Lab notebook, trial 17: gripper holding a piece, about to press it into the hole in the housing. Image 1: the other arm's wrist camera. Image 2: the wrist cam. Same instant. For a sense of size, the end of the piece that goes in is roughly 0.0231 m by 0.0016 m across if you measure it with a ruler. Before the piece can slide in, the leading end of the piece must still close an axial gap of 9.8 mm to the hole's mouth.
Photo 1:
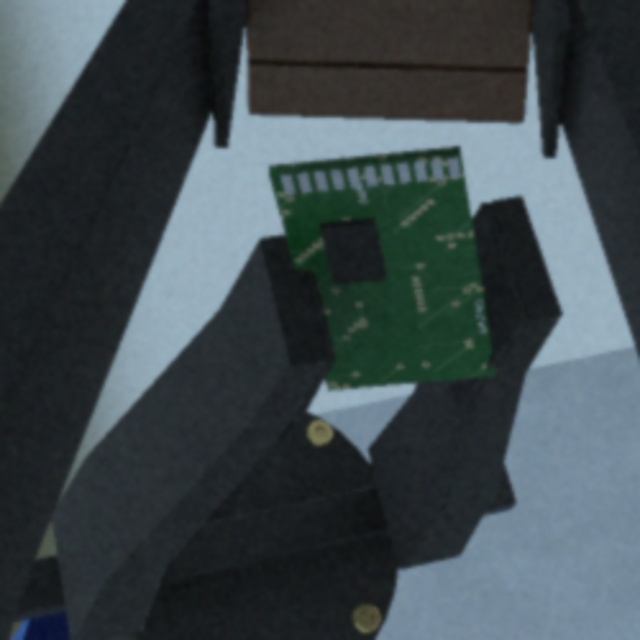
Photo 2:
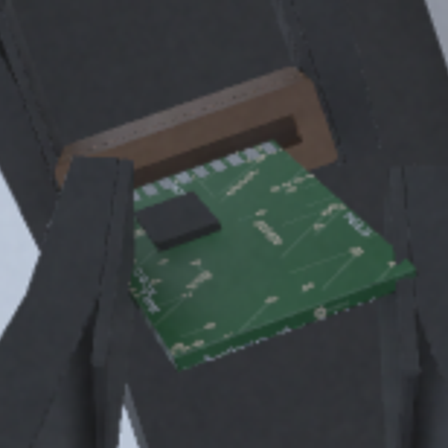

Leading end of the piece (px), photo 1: (364, 159)
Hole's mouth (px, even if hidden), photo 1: (386, 93)
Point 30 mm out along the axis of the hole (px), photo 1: (381, 287)
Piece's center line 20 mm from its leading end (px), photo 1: (386, 260)
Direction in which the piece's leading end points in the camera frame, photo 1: [-0.14, -0.74, -0.65]
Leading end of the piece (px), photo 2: (177, 180)
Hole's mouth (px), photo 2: (196, 164)
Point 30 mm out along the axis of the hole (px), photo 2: (204, 198)
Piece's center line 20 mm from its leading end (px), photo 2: (222, 232)
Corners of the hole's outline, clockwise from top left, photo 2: (89, 185), (293, 113), (303, 142), (99, 214)
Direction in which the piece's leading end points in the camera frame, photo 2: [-0.21, -0.29, 0.93]
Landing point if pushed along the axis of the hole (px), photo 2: (176, 170)
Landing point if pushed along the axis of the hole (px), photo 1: (365, 92)
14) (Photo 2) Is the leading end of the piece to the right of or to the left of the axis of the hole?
Left
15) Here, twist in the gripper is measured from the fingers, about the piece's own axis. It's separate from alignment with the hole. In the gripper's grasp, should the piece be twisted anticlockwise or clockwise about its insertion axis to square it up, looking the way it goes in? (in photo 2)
Clockwise
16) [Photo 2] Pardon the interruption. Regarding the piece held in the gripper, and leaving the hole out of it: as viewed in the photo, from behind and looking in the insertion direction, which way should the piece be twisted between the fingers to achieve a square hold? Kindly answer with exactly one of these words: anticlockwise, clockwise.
clockwise
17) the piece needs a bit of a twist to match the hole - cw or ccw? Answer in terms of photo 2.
ccw
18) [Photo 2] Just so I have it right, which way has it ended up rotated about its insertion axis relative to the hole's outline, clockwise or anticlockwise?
Clockwise
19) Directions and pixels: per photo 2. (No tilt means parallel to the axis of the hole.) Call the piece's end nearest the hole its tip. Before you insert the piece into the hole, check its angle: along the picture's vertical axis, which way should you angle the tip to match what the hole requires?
Down
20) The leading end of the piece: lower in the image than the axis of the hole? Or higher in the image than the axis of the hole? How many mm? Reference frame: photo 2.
0.7 mm lower
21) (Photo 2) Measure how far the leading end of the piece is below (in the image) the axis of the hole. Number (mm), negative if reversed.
0.7
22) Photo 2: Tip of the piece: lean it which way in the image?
Right
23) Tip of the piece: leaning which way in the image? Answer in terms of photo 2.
Left
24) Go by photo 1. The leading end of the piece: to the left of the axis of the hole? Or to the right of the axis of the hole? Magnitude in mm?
2.4 mm left
